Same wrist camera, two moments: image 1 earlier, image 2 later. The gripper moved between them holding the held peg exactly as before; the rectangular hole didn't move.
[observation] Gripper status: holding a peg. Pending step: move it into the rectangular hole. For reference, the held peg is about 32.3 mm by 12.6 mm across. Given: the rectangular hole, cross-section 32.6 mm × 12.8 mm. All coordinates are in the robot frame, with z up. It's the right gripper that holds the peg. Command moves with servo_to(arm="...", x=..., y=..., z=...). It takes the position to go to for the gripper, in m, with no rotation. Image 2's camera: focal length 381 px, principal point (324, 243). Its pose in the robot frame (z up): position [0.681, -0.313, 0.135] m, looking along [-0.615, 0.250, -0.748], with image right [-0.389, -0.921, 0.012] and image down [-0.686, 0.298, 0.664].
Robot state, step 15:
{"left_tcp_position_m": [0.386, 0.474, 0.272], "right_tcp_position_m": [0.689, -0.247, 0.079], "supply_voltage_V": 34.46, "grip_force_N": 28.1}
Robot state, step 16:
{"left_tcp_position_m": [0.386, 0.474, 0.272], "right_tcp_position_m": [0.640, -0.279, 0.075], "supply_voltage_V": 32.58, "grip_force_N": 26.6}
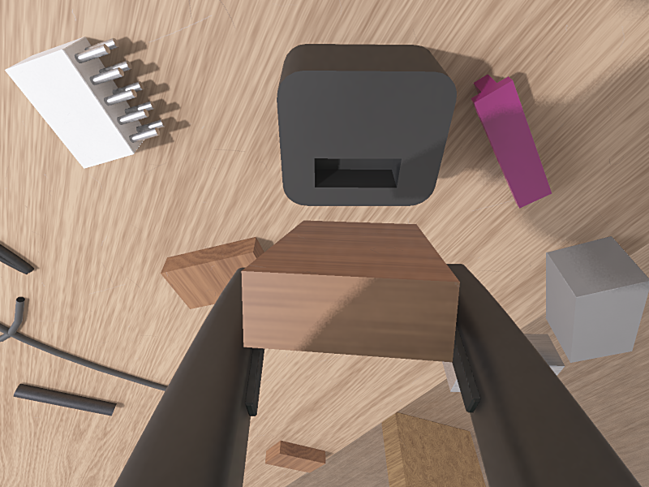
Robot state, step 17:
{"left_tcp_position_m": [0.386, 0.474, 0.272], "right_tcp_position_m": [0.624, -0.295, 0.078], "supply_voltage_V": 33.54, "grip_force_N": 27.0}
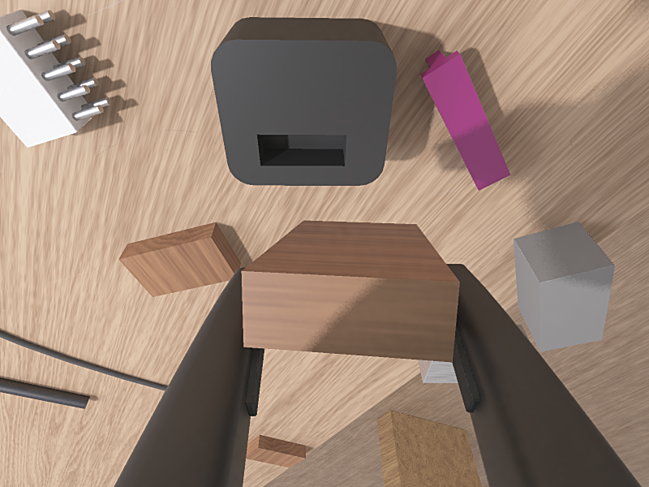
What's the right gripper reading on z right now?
0.078
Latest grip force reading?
27.0 N
